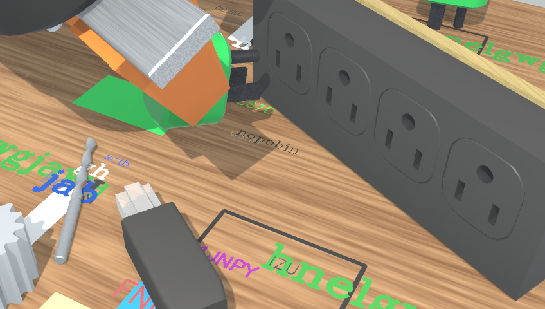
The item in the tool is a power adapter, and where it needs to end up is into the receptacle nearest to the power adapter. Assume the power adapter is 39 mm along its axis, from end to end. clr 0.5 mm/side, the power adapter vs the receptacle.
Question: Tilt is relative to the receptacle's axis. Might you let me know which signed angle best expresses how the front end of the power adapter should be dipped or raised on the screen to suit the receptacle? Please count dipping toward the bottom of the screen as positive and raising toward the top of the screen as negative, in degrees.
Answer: -15°

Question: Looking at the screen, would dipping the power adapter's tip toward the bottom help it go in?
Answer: No

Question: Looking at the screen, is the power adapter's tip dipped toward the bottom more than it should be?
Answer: Yes

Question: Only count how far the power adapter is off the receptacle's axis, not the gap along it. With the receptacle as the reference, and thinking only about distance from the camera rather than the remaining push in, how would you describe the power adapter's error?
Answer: Further from the camera than the target

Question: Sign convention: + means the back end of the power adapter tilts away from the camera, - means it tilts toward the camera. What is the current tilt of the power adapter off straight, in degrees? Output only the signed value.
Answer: +2

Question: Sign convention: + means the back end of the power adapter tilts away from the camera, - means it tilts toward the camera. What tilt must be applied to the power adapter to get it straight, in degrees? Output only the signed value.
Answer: -2

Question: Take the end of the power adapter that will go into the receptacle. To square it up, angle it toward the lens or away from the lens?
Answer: Away from the lens

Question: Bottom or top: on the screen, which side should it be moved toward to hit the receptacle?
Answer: top

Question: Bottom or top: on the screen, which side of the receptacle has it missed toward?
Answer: bottom
